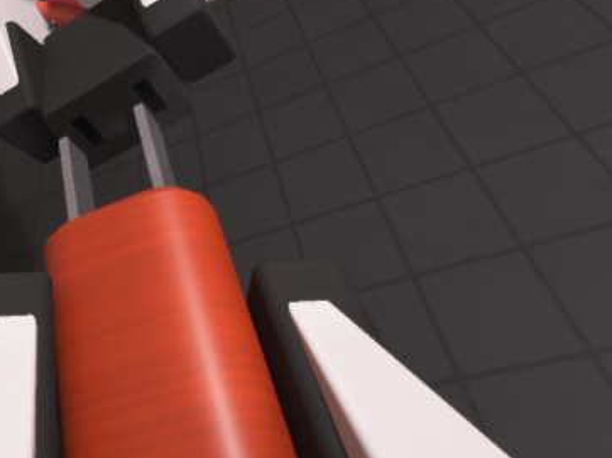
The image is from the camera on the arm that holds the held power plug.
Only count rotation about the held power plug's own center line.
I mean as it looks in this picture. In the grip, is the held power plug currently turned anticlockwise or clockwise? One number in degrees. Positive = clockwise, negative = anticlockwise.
-28

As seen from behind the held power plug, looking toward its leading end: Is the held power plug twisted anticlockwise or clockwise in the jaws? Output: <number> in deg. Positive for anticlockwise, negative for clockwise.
28

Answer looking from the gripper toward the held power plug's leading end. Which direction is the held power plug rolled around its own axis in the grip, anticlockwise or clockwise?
Anticlockwise
